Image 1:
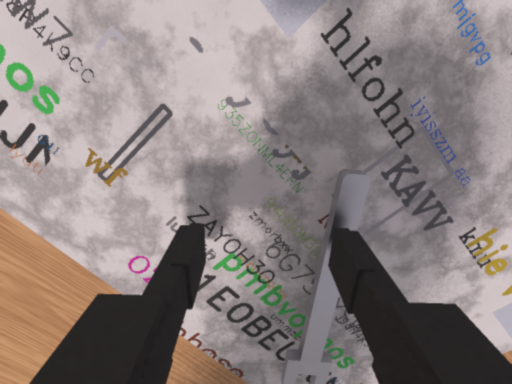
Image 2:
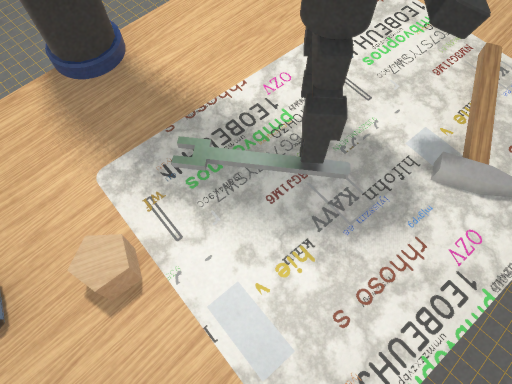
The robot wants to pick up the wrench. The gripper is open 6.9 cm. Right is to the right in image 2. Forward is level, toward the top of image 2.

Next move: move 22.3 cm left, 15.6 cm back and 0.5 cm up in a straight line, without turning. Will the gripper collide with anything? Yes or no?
Yes
